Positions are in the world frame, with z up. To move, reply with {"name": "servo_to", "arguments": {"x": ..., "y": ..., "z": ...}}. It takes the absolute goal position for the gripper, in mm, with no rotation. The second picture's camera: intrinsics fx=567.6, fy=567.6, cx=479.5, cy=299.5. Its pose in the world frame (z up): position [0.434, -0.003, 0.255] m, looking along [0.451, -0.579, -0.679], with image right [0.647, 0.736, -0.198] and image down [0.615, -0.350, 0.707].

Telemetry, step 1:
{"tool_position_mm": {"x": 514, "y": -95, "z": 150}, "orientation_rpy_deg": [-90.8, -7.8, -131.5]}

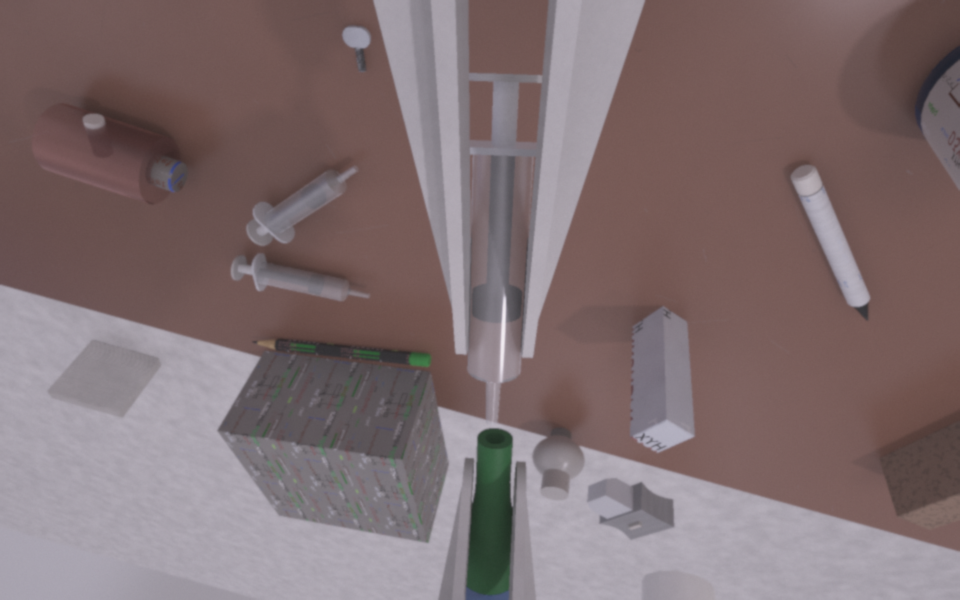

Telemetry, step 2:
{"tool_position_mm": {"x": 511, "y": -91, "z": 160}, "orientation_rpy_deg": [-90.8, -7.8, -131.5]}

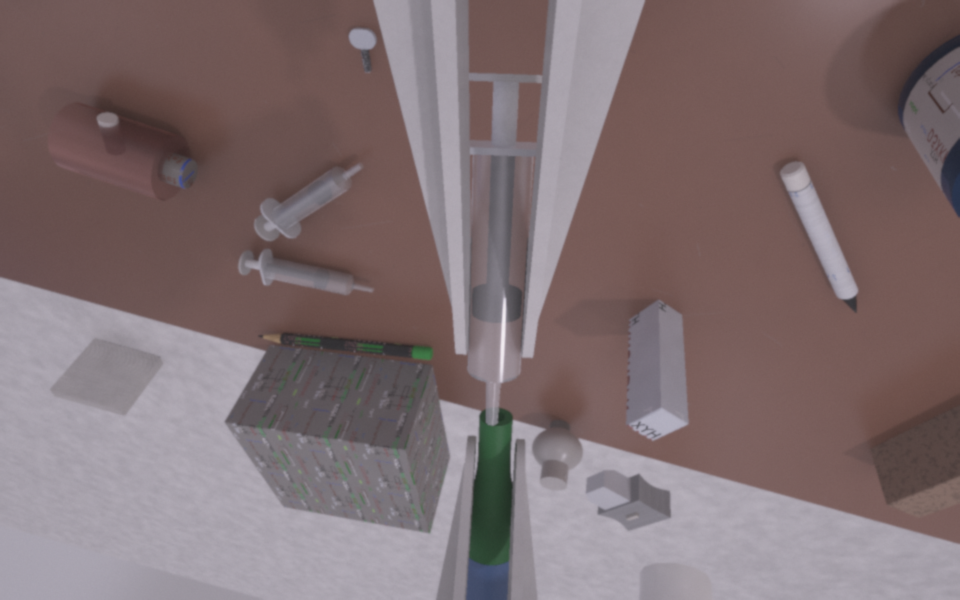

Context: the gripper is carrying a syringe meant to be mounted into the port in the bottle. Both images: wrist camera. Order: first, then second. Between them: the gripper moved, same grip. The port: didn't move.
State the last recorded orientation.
[-90.8, -7.8, -131.5]

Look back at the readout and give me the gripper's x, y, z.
{"x": 511, "y": -91, "z": 160}

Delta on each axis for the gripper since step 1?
{"x": -3, "y": 4, "z": 10}
